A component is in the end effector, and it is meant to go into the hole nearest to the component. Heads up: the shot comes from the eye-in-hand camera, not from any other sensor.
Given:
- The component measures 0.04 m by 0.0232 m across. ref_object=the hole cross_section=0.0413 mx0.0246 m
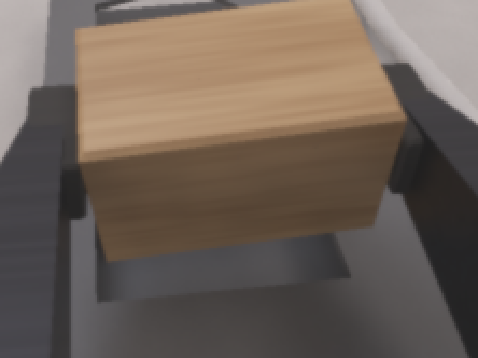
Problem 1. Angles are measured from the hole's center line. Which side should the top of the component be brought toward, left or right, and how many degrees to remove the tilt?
Right, 2°
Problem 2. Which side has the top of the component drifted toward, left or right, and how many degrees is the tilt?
Left, 2°
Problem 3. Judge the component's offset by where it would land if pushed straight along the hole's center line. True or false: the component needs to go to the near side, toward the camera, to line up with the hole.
False
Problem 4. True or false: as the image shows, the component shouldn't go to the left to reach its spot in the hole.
False
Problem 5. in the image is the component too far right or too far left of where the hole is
too far right
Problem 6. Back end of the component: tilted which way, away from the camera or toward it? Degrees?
Toward the camera, 10°
